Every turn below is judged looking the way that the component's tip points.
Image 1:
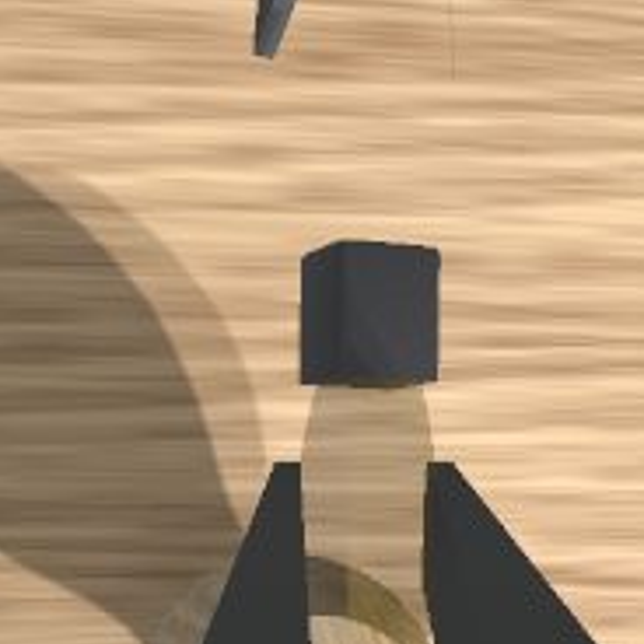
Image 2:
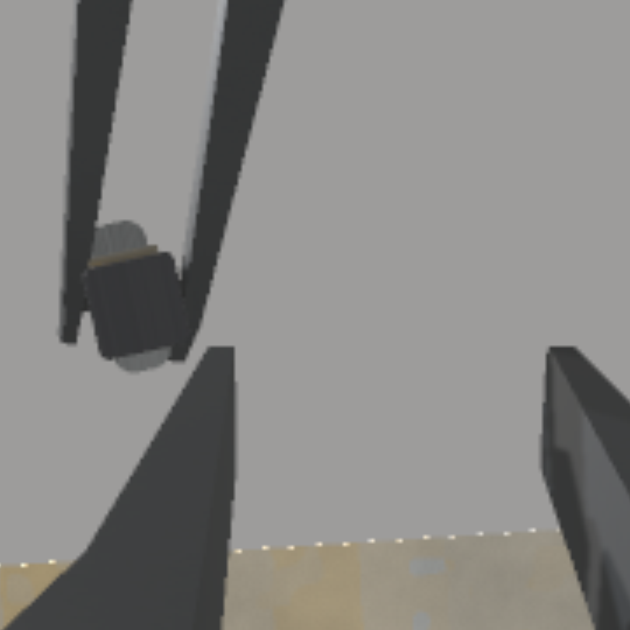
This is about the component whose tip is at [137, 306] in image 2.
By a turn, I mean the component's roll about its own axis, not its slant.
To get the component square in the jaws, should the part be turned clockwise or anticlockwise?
Anticlockwise

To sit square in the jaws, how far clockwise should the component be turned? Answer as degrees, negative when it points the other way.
-22
